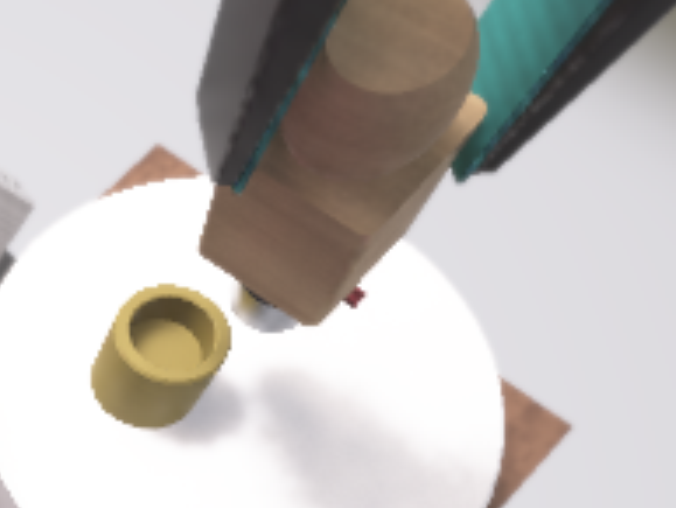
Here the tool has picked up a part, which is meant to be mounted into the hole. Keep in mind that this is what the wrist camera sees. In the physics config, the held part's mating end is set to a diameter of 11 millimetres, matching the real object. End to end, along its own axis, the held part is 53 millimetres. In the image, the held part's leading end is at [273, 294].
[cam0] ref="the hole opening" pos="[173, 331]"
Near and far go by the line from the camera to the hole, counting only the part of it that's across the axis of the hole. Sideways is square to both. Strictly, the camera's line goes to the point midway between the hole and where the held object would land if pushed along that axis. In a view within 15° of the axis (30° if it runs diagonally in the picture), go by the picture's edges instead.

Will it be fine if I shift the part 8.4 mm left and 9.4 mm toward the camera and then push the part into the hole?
No. Tilt the part's back end 5 degrees right and 16 degrees away from the camera, pivoting on its tip. Then make that move, and guide it straight in.
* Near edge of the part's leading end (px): [252, 329]
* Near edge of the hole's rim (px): [153, 362]
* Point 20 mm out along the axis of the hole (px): [230, 233]
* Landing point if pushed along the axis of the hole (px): [262, 309]
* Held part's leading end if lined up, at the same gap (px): [181, 317]
